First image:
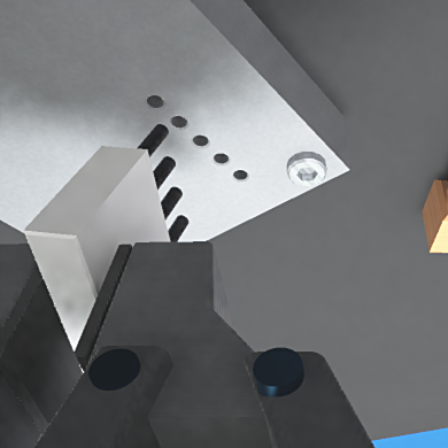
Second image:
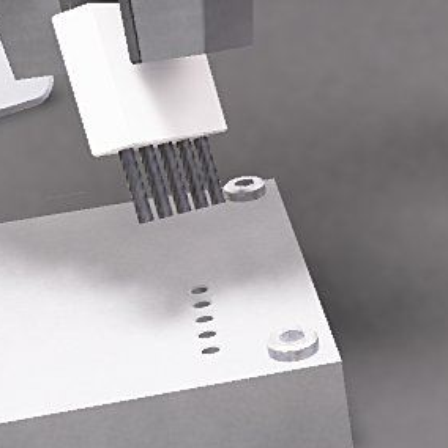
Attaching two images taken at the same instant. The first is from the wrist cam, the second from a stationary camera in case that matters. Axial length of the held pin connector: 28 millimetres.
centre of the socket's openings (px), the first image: (200, 142)
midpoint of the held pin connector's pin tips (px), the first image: (176, 192)
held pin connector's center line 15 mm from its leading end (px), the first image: (132, 254)
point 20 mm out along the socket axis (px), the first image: (196, 238)
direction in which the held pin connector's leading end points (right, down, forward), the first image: [0.17, -0.64, 0.75]
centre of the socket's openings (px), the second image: (204, 317)
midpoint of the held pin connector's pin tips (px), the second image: (184, 212)
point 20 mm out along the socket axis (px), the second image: (179, 184)
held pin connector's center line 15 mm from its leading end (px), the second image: (153, 106)
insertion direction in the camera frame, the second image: [0.10, 0.87, 0.48]
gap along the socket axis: 14 mm
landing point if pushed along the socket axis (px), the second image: (201, 304)
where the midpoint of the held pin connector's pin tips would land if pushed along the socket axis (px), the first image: (181, 125)

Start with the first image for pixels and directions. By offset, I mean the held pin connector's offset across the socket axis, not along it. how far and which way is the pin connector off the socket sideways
3 mm left

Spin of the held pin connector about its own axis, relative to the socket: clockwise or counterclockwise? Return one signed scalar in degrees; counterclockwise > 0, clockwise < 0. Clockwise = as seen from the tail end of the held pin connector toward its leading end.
-29.1

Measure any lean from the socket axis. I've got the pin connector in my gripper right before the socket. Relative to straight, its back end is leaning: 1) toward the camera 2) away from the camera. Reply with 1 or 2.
1

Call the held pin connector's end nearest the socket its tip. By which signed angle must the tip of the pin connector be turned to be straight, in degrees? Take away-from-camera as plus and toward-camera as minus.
-11.1°

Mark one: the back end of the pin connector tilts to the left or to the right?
left

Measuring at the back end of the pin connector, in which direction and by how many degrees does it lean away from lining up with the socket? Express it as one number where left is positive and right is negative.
+18.9°

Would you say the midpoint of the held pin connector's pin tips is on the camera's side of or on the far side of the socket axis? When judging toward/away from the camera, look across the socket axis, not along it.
camera's side

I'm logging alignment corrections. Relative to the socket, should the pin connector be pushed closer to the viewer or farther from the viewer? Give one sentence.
It should be pushed farther from the viewer.

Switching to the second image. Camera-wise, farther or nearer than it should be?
Farther

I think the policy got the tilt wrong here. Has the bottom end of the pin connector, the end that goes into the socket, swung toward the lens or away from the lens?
toward

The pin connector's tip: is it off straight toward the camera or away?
Toward, by 21.1°.
